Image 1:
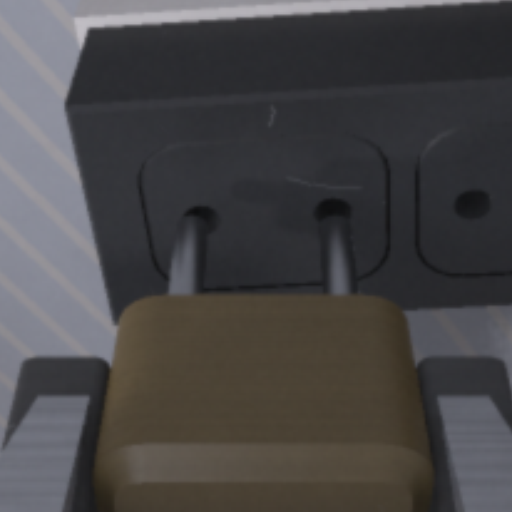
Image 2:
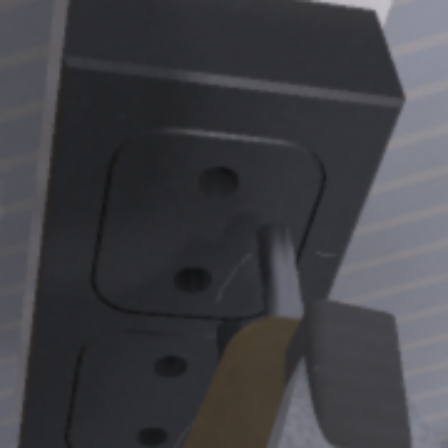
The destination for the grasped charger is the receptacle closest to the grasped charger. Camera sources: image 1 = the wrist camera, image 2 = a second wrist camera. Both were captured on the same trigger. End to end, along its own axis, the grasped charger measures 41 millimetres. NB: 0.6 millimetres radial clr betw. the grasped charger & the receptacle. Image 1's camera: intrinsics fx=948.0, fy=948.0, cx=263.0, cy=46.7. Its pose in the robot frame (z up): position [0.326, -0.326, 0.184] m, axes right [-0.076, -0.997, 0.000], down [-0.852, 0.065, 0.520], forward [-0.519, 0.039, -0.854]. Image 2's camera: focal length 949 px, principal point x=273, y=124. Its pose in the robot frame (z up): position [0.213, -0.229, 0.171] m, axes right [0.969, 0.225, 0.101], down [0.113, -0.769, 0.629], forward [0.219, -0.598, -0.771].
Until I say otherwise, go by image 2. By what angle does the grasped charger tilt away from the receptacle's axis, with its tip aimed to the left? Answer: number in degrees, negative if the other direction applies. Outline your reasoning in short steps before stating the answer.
Tip at x=251, y=281
20 mm back along its center line: x=265, y=413
If it were straight, that would be at x=265, y=413
The difference has a component of 0.0 px to the right
At about 8.72 px/mm, that's 0.0 / 8.72 = 0.0 mm
Its back end leans asin(0.0 / 20) = 0° that way
Answer: 0

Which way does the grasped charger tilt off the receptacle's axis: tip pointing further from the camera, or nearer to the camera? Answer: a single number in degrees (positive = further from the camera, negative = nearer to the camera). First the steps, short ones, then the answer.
Tip at x=251, y=281
20 mm back along its center line: x=265, y=413
If it were straight, that would be at x=265, y=413
The difference has a component of 0.0 px nearer to the camera
At about 5.06 px/mm, that's 0.0 / 5.06 = 0.0 mm
Its back end leans asin(0.0 / 20) = 0° that way
Answer: 0

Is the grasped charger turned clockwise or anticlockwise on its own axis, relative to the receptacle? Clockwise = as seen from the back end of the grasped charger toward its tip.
Clockwise

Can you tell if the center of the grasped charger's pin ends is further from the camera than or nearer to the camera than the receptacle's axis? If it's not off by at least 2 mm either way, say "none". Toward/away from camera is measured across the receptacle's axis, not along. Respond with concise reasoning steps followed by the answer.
Image 2: tip at x=251, y=281, receptacle at x=204, y=233
Image 1: tip at x=263, y=225, receptacle at x=267, y=216
Let g be the gap along the axis, d the offset away from image 2's camera, and s the offset to the right in image 2
s ≈ 5.6 mm
In image 2 it looks 6.7 mm out along the axis: 0.71 g + 0.7 d - 0.02 s = 6.7
In image 1 it looks -0.5 mm across the axis (right is positive): 0.95 d - 0.32 s = -0.5
Solving: g = 8.3 mm, d = 1.4 mm
Answer: none
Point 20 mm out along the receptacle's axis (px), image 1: x=267, y=323
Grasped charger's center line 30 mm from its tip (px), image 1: x=263, y=416
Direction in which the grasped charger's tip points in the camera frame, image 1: [0.00, -0.52, 0.85]
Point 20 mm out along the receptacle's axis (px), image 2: x=212, y=353
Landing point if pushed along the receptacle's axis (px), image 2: x=246, y=236
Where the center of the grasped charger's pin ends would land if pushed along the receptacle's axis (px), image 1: x=263, y=185
